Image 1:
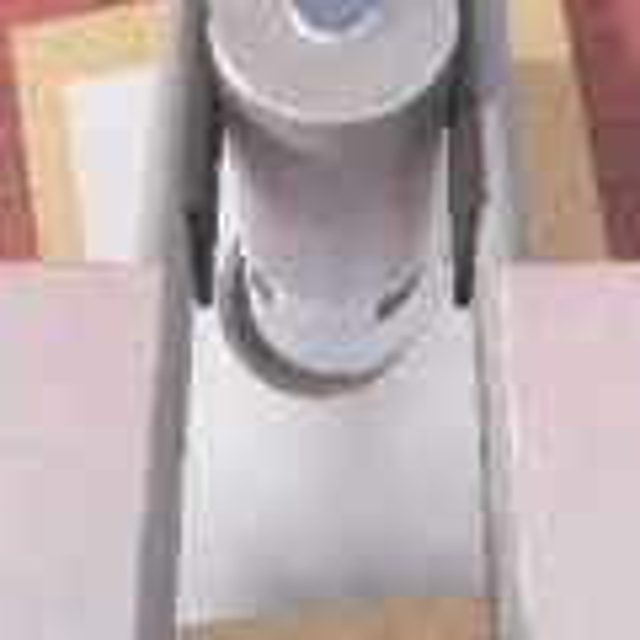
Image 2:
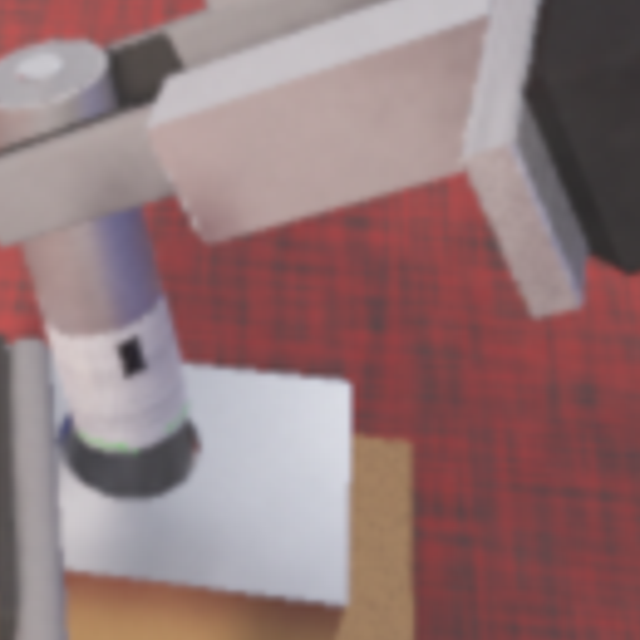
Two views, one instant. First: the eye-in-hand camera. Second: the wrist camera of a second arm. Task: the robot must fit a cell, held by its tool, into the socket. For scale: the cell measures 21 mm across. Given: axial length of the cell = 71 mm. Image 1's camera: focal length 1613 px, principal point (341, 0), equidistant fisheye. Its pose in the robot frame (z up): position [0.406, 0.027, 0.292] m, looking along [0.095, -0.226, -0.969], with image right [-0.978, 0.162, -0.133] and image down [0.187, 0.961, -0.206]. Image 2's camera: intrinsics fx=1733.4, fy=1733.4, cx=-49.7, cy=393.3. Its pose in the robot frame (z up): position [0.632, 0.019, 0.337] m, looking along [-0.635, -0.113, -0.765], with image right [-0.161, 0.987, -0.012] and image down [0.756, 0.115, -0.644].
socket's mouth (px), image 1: (317, 297)
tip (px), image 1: (336, 293)
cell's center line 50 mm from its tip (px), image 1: (334, 113)
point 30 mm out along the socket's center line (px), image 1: (276, 290)
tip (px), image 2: (133, 414)
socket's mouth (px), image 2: (129, 443)
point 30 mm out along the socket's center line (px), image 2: (141, 331)
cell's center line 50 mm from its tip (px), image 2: (69, 180)
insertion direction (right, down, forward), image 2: [0.01, 0.64, 0.76]
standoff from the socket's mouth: 4.6 mm
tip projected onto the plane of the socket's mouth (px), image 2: (131, 430)
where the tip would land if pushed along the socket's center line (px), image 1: (341, 294)

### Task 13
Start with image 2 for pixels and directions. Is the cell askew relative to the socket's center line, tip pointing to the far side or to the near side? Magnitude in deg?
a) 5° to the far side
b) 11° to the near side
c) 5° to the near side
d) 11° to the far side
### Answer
b

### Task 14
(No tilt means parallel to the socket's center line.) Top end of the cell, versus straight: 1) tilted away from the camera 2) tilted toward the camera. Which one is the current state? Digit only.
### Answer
1

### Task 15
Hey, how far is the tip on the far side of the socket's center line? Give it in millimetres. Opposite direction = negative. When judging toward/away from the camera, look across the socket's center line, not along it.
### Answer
+3.0

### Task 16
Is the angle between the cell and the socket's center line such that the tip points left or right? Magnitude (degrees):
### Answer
right, 17°

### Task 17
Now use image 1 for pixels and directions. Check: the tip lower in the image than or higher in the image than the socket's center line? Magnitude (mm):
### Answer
higher, 0.4 mm
